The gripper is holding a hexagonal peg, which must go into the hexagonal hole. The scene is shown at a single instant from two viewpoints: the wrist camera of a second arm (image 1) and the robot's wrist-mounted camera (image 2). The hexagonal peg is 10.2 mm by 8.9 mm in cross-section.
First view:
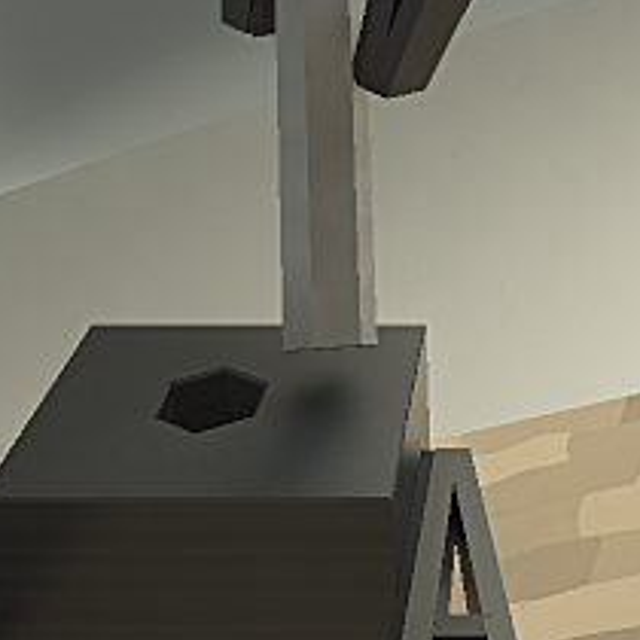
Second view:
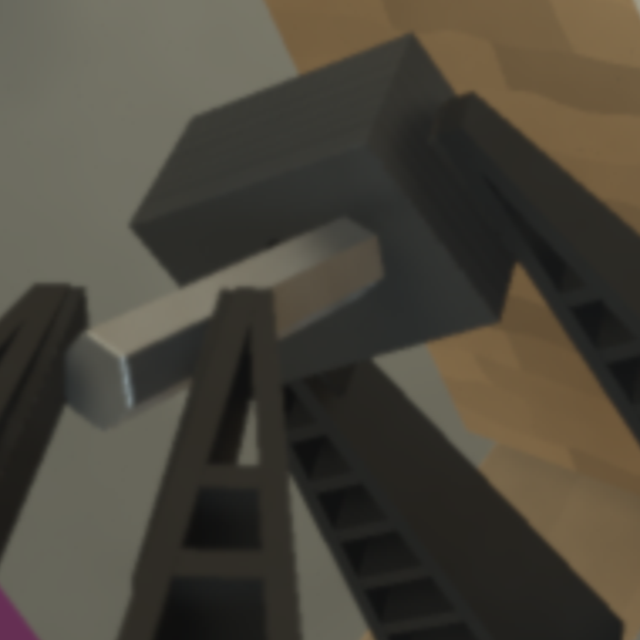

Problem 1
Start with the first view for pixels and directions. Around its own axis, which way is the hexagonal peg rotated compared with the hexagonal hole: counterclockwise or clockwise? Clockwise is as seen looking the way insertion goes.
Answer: clockwise
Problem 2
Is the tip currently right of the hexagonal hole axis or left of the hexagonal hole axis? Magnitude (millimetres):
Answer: right, 13 mm
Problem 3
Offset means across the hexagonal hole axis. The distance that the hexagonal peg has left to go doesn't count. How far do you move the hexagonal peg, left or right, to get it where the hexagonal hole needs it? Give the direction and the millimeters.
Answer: 13 mm left
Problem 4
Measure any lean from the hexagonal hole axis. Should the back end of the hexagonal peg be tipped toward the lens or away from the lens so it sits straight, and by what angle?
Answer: Toward the lens, 31°
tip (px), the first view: [330, 348]
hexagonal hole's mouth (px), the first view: [211, 398]
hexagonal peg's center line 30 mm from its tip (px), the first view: [322, 78]
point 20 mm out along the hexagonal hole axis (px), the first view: [196, 229]
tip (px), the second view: [352, 256]
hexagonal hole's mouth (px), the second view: [298, 274]
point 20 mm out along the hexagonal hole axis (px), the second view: [245, 395]
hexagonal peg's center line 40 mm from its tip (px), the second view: [124, 367]
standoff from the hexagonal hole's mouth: 4 mm
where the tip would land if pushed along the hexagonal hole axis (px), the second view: [361, 233]
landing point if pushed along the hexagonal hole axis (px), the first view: [332, 382]
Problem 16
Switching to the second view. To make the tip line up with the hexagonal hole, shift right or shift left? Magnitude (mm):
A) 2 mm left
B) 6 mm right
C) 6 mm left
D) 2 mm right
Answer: C
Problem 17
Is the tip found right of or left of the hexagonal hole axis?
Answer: right
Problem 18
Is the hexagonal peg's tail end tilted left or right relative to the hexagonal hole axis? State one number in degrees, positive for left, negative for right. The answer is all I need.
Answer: 26
